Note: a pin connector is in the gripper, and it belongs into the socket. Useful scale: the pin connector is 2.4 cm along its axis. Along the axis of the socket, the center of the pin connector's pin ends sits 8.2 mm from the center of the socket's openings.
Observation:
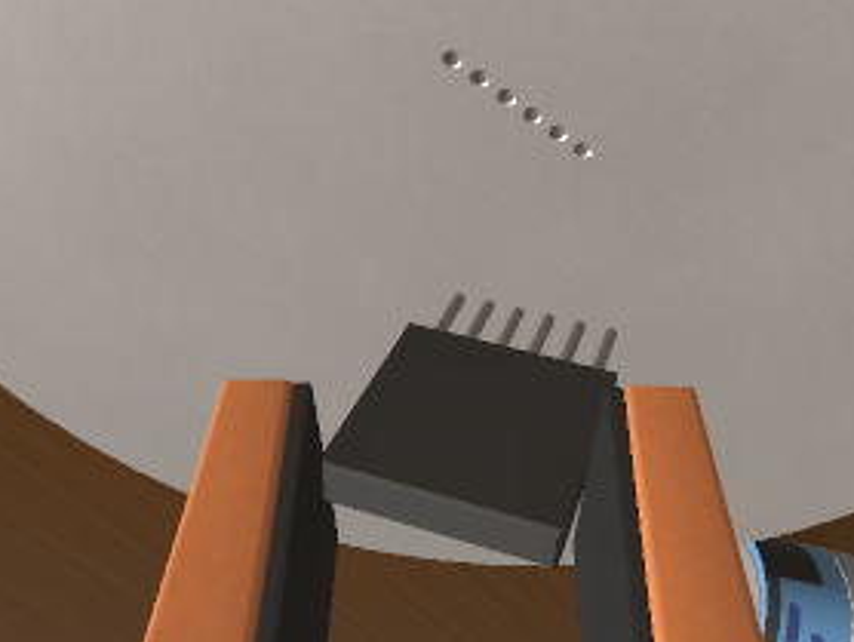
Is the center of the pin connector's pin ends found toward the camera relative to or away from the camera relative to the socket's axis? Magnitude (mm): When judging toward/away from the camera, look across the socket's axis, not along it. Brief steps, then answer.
Tip at (533, 315), socket at (519, 106)
Gap along the axis ≈ 8.2 mm
Pushed straight in, it lands at (536, 247)
Its miss has a component of 139.4 px away from the camera
Scale that way ≈ 9.88 px/mm
Offset = 139.4 / 9.88 = 14.1 mm
Answer: 14.1 mm away
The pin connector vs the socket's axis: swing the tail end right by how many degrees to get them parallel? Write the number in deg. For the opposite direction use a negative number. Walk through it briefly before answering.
Tip at (533, 315)
20 mm back along its center line: (453, 477)
If it were straight, that would be at (526, 528)
The difference has a component of 74.4 px left
At about 14.98 px/mm, that's 74.4 / 14.98 = 5.0 mm
Its tail end leans asin(5.0 / 20) = 14° that way, so its tip points right
Answer: +14
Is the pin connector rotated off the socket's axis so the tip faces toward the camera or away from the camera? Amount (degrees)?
12° away
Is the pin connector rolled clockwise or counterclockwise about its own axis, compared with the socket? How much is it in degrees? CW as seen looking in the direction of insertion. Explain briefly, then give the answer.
Across its tip, its midline runs from (455, 297) to (615, 334)
Matched to the socket, that would run from (473, 260) to (592, 369)
So it's rolled about 36° counterclockwise
Answer: 36° counterclockwise
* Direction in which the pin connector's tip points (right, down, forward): [0.34, -0.58, 0.74]
